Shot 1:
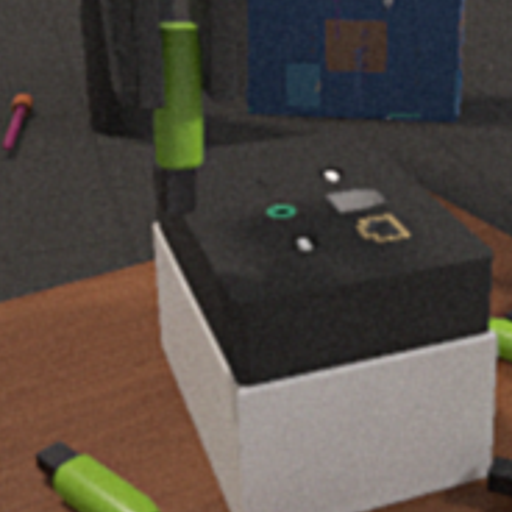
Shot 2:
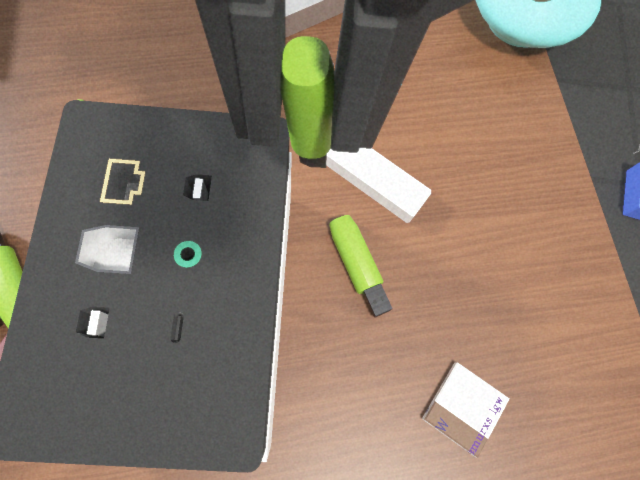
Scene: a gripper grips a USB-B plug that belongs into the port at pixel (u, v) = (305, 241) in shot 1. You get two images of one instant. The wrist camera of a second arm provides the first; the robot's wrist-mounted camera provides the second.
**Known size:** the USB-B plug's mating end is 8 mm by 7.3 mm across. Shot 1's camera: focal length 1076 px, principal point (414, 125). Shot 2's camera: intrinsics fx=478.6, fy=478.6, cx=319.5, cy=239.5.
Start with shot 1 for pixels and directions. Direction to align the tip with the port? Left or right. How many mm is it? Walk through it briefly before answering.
Tip at (178, 209), port at (305, 241)
Gap along the axis ≈ 17.6 mm
Pushed straight in, it lands at (182, 272)
Its miss has a component of 123.6 px left
Scale that way ≈ 3.87 px/mm
Offset = 123.6 / 3.87 = 31.9 mm
Final answer: right, 31.9 mm
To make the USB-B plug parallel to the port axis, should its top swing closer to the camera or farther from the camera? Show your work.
Tip at (178, 209)
30 mm back along its center line: (177, 90)
If it were straight, that would be at (170, 94)
The difference has a component of 5.0 px farther from the camera
At about 1.31 px/mm, that's 5.0 / 1.31 = 3.8 mm
Its top leans asin(3.8 / 30) = 7° that way, so its tip points closer to the camera
Final answer: closer
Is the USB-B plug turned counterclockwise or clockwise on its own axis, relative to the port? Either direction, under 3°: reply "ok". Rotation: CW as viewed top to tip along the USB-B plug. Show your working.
Across its tip, its midline runs from (163, 210) to (193, 208)
Matched to the port, that would run from (163, 210) to (193, 208)
So it's rolled about 0°
Final answer: ok
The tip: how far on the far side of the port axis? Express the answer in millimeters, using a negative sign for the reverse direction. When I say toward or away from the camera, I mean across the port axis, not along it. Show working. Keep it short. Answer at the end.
Shot 1: tip at (178, 209), port at (305, 241)
Shot 2: tip at (313, 153), port at (197, 187)
Let g be the gap along the axis, d the offset away from shot 1's camera, and s the offset to the right in shot 1
s ≈ -31.9 mm
In shot 1 it looks 9.0 mm out along the axis: 0.9 g + 0.44 d + 0.03 s = 9.0
In shot 2 it looks -3.3 mm out along the axis: 0.43 g - 0.66 d + 0.62 s = -3.3
Solving: g = 17.6 mm, d = -13.5 mm
Final answer: -13.5
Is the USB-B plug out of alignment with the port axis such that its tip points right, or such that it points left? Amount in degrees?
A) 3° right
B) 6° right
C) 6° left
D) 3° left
D
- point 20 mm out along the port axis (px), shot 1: (303, 173)
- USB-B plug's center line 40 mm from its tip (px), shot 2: (307, 77)
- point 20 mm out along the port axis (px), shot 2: (183, 156)
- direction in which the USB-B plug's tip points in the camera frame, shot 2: [0.02, 0.19, 0.98]
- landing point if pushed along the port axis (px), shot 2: (310, 180)
